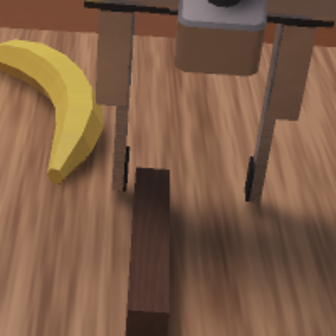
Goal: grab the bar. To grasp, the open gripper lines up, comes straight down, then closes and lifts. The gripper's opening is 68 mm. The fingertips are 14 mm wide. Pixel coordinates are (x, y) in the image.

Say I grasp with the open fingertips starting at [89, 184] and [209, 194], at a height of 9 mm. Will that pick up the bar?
Yes.
